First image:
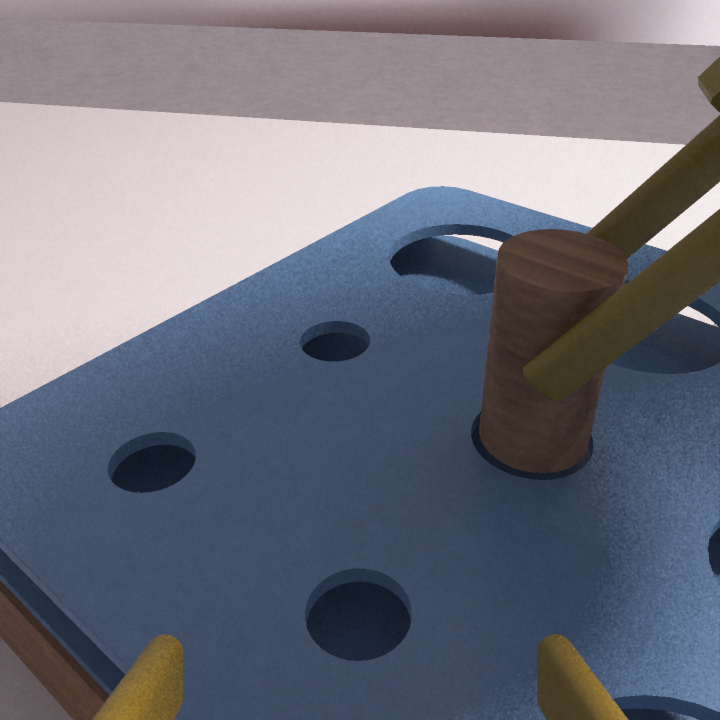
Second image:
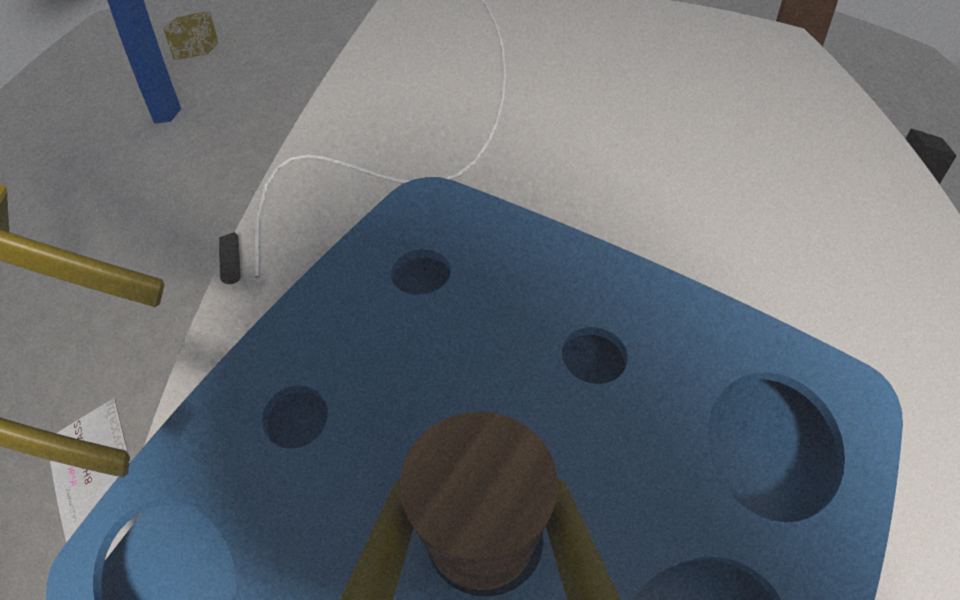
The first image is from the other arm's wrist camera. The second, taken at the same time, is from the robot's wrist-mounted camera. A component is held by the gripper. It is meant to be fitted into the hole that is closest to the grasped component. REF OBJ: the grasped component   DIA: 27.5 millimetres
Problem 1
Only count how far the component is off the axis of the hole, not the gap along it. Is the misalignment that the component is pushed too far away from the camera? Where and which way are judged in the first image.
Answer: No
